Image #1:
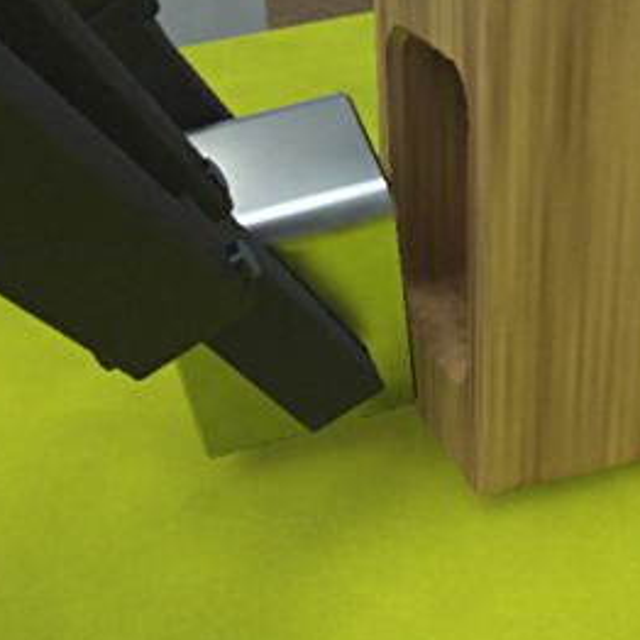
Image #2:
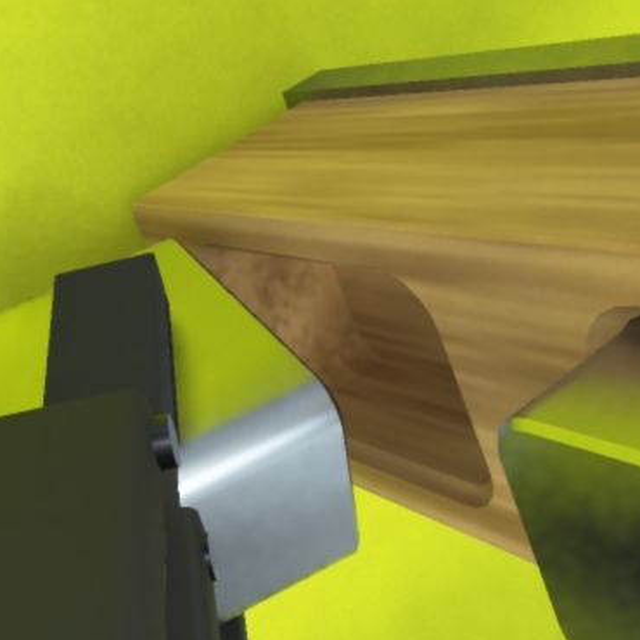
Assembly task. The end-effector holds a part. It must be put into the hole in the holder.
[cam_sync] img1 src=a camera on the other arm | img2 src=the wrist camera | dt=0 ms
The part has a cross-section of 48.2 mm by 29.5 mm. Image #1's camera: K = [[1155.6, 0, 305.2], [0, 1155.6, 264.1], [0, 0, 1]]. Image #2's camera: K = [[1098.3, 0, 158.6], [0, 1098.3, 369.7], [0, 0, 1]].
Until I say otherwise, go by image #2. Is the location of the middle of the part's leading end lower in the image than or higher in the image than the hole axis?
higher
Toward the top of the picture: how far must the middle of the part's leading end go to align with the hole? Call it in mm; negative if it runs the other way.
-3
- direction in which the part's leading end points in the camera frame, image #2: [0.89, -0.41, 0.21]
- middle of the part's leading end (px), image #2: (259, 385)
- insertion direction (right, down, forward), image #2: [0.79, -0.52, 0.31]
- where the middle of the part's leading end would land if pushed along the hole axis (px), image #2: (299, 357)
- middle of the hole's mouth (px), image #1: (425, 204)
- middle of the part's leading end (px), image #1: (383, 251)
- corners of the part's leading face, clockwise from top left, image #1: (344, 83), (397, 198), (419, 408), (372, 292)
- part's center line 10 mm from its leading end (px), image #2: (195, 415)
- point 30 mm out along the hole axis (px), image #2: (150, 489)
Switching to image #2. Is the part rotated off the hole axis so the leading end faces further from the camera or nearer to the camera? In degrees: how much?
nearer, 5 degrees
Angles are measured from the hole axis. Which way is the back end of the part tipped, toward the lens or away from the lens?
Away from the lens
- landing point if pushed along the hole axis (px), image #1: (426, 244)
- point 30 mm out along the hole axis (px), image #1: (239, 235)
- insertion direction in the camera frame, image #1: [0.96, -0.17, 0.22]
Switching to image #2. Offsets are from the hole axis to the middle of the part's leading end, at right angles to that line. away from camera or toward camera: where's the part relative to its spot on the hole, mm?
away from camera, 6 mm
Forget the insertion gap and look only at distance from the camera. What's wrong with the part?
Too far from the camera.
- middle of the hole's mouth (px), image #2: (328, 365)
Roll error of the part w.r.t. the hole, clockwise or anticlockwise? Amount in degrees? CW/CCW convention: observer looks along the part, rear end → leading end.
clockwise, 18 degrees
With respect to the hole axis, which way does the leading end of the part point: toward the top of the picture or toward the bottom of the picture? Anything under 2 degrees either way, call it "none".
down
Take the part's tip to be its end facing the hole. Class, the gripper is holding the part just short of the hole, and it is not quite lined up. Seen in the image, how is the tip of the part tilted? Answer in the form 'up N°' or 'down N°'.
down 9°
